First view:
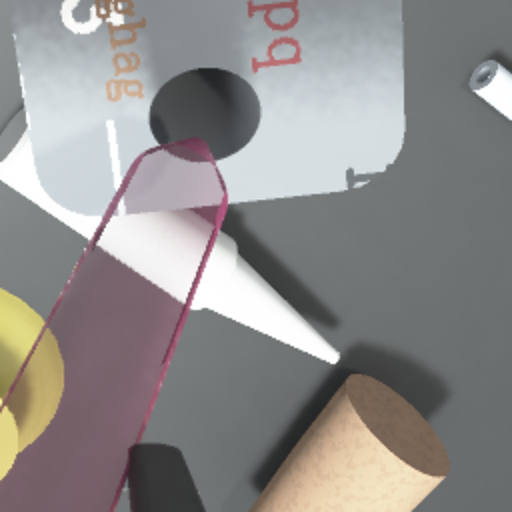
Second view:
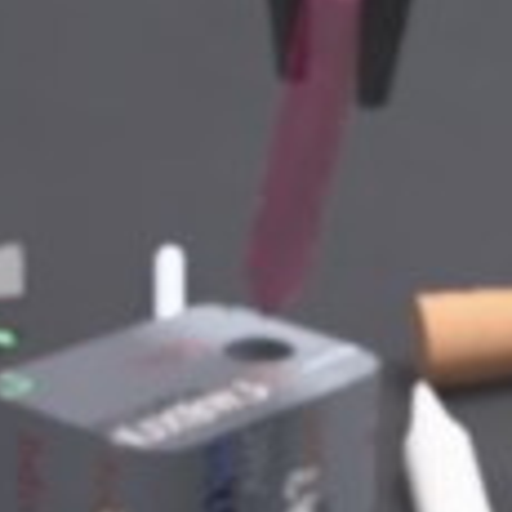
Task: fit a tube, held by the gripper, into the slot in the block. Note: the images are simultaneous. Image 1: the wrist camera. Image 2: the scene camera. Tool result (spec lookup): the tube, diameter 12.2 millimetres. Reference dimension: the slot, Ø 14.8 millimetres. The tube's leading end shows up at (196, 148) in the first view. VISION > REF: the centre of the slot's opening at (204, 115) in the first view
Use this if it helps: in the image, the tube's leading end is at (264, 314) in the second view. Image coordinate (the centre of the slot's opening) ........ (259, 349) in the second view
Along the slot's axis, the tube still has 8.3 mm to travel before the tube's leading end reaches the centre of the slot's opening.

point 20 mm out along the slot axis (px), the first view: (228, 213)
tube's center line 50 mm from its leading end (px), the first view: (75, 413)
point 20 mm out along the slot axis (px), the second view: (262, 254)
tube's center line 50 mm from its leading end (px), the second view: (312, 111)
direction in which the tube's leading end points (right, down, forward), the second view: [-0.25, 0.80, 0.55]
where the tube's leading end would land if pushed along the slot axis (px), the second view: (263, 354)
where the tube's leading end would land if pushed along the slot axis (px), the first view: (188, 110)
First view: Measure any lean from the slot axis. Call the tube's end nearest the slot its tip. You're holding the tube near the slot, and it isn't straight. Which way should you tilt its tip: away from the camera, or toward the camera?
toward
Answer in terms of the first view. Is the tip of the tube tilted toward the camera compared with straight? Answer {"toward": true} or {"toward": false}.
{"toward": false}
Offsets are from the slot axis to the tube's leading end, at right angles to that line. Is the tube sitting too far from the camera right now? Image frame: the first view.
No
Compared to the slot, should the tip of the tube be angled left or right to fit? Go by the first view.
Left.
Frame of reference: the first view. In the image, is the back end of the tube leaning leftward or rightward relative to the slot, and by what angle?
Leftward, 17.9°
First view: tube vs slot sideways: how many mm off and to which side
2 mm, left
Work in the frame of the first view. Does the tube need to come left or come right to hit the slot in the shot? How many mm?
Right, 2 mm
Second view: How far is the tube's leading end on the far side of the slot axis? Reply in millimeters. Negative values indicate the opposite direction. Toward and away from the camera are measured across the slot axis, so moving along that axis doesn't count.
-2
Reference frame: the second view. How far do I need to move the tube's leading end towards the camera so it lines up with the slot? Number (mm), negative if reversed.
-2
